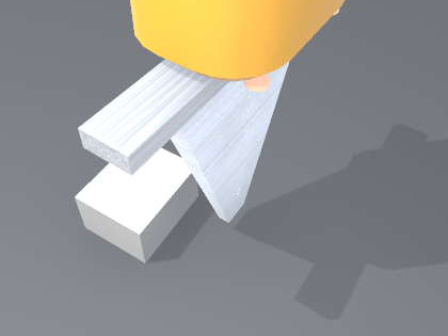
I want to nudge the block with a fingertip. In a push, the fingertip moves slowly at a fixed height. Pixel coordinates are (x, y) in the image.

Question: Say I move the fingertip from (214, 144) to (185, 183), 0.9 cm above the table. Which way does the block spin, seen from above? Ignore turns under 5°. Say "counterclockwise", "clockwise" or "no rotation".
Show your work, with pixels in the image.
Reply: In the image, it goes mostly down.
The center of mass is at (140, 196).
The push's line passes right of the center of mass.
Pushing down, right of the center of mass, turns it clockwise.
Answer: clockwise
